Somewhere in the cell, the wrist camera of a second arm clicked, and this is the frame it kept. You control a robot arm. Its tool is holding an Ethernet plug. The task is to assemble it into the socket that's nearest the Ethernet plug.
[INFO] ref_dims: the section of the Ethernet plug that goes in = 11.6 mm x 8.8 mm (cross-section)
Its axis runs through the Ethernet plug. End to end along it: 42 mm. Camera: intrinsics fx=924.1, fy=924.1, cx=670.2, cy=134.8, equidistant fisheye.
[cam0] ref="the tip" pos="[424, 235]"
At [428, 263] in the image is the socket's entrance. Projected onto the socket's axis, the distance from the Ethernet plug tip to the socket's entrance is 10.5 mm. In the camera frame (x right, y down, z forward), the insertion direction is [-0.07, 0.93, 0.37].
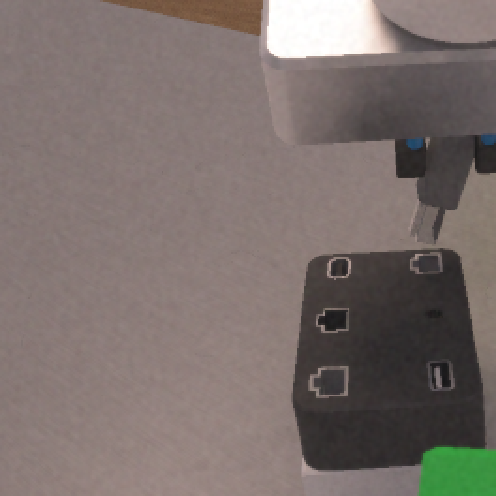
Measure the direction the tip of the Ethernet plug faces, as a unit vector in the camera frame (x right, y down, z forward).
[-0.36, 0.90, 0.26]
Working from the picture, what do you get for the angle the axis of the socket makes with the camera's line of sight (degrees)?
60 degrees
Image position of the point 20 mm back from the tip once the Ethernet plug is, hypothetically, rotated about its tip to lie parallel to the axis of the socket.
[421, 182]
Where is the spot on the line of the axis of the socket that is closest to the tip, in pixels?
[427, 236]
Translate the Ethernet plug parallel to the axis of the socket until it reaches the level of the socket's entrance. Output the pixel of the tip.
[425, 262]
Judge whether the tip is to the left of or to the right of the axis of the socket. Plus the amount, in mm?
left, 0.9 mm
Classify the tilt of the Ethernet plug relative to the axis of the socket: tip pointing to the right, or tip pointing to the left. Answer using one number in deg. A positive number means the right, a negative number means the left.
-18
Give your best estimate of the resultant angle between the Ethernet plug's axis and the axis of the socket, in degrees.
18 degrees
